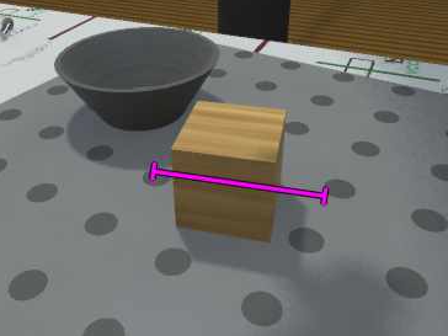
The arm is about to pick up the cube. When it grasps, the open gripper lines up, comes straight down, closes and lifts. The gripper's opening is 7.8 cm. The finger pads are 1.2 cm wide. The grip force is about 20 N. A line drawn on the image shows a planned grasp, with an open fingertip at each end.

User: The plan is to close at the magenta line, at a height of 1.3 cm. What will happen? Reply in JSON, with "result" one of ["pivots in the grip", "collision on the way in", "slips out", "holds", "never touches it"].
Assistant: {"result": "holds"}
